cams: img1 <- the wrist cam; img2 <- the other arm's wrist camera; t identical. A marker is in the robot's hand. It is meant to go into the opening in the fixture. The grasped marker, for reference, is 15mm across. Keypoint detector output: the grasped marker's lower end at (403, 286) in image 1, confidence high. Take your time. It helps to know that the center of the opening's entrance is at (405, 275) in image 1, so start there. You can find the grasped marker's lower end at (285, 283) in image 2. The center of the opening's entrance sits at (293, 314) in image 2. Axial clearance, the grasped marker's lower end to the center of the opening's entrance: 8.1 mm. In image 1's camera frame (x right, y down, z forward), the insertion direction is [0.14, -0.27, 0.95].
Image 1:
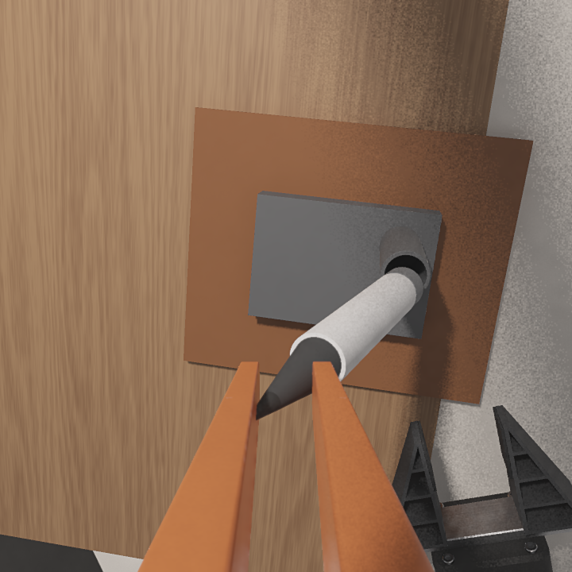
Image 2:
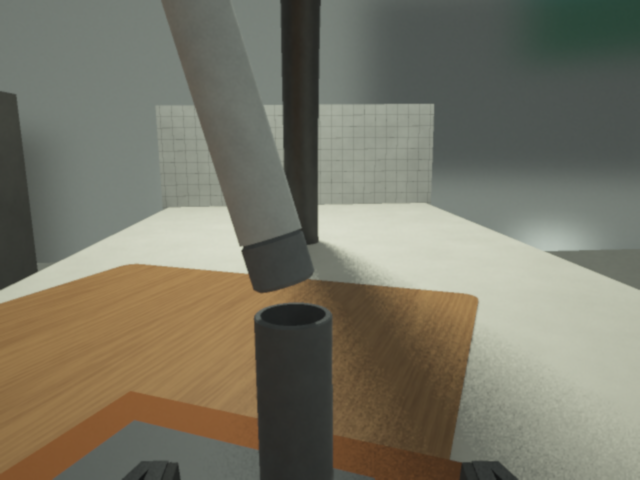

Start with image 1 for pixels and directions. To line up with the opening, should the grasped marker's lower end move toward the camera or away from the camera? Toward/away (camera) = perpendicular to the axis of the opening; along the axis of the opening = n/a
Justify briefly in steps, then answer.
Image 1: leading end at (403, 286), opening at (405, 275)
Image 2: leading end at (285, 283), opening at (293, 314)
Let g be the gap along the axis, d the offset away from image 1's camera, and s the offset to the right in image 1
s ≈ -1.4 mm
In image 1 it looks 4.0 mm out along the axis: 0.26 g + 0.97 d + 0.01 s = 4.0
In image 2 it looks 7.1 mm out along the axis: 0.94 g - 0.33 d - 0.04 s = 7.1
Solving: g = 8.2 mm, d = 1.9 mm
Answer: toward
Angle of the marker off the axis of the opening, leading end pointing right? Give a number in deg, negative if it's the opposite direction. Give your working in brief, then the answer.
Leading end at (403, 286)
50 mm back along its center line: (358, 325)
If it were straight, that would be at (411, 334)
The difference has a component of 50.1 px left
At about 3.48 px/mm, that's 50.1 / 3.48 = 14.4 mm
Its rear end leans asin(14.4 / 50) = 17° that way, so its leading end points right
Answer: 17
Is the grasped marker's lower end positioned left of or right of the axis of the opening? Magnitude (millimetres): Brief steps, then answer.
Leading end at (403, 286), opening at (405, 275)
Gap along the axis ≈ 8.1 mm
Pushed straight in, it lands at (402, 280)
Its miss has a component of 3.8 px left
Scale that way ≈ 2.69 px/mm
Offset = 3.8 / 2.69 = 1.4 mm
Answer: left, 1.4 mm
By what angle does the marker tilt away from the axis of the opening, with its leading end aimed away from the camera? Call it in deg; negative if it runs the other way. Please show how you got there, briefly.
Leading end at (403, 286)
50 mm back along its center line: (358, 325)
If it were straight, that would be at (411, 334)
The difference has a component of 13.9 px toward the camera
At about 3.25 px/mm, that's 13.9 / 3.25 = 4.3 mm
Its rear end leans asin(4.3 / 50) = 5° that way, so its leading end points away from the camera
Answer: 5
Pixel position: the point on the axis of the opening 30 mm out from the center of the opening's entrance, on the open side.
(409, 298)
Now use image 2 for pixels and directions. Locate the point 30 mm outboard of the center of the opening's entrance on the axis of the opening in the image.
(290, 189)
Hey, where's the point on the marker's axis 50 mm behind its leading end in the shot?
(219, 75)
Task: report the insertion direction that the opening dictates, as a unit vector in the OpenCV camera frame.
[0.01, 0.98, 0.19]
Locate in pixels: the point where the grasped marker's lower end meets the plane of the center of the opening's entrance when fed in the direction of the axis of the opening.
(286, 316)
